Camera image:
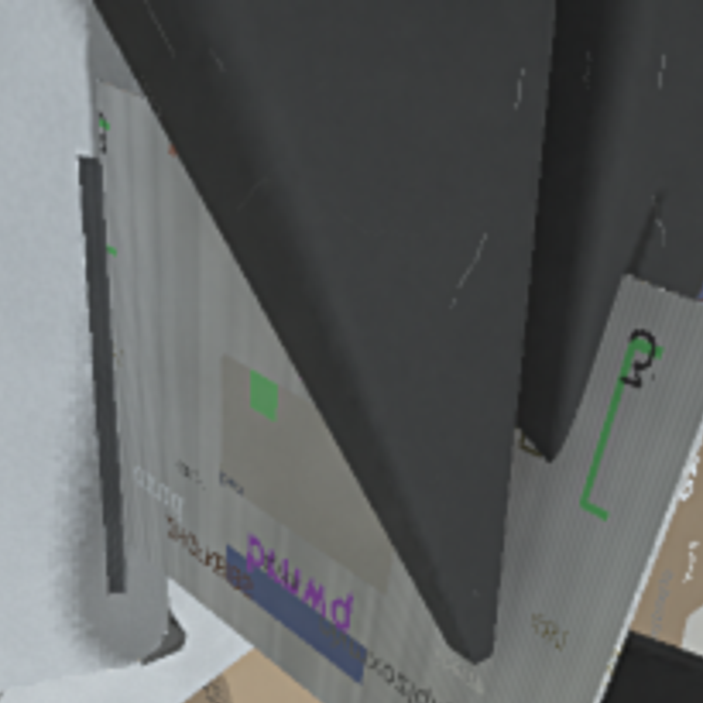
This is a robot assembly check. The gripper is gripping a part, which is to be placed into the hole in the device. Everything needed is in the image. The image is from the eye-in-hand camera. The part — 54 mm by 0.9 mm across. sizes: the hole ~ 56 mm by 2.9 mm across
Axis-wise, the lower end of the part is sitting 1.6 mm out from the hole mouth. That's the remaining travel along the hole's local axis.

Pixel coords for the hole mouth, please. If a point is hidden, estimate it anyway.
[107, 410]

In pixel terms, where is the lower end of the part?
[116, 348]

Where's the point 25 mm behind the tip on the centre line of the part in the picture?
[222, 415]

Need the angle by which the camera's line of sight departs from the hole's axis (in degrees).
28

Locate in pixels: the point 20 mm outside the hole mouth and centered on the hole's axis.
[178, 462]

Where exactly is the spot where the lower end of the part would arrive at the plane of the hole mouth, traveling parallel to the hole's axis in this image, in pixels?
[110, 344]

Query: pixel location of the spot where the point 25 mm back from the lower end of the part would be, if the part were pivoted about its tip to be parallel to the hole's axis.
[212, 411]

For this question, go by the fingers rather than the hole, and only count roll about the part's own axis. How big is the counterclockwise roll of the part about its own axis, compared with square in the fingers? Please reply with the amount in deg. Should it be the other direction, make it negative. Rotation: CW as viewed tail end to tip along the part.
-14

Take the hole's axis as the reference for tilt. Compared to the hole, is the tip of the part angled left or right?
Left.

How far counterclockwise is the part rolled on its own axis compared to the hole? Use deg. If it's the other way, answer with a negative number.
1

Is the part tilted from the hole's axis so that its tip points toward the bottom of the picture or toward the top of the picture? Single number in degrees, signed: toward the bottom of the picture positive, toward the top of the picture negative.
-2

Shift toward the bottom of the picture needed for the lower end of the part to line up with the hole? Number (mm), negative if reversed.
7.6

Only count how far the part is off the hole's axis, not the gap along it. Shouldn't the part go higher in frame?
No

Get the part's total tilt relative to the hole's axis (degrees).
3
